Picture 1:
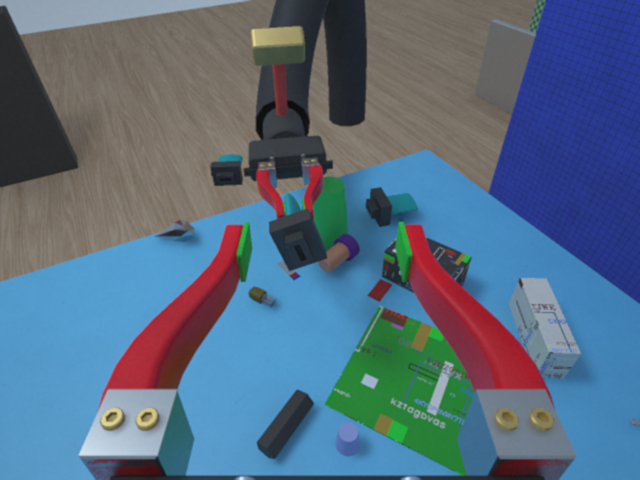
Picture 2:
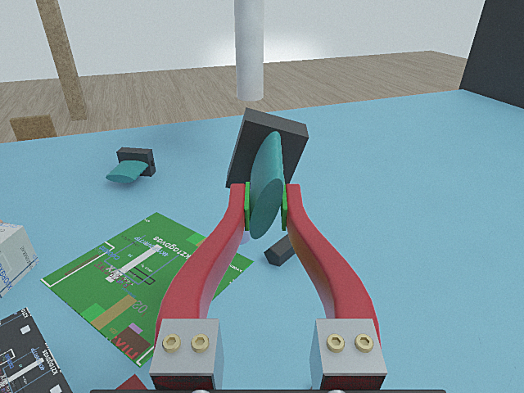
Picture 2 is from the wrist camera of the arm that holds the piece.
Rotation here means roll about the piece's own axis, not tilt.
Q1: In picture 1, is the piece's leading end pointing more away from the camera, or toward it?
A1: Toward
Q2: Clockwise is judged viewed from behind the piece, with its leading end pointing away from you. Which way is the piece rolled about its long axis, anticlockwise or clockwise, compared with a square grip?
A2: Clockwise
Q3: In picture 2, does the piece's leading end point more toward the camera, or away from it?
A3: Away
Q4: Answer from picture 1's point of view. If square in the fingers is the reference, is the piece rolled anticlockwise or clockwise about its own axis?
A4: Anticlockwise
